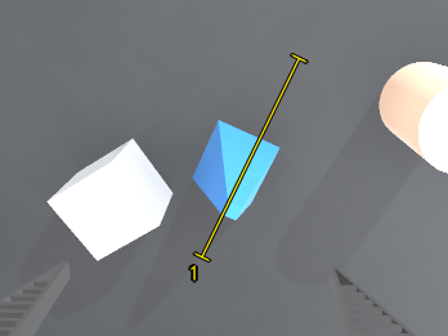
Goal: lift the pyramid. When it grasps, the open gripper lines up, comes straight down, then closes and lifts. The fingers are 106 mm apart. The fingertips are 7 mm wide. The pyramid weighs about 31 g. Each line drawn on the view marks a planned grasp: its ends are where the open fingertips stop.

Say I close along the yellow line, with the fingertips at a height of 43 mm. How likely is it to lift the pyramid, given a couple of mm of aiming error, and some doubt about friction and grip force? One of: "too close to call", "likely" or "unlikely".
likely
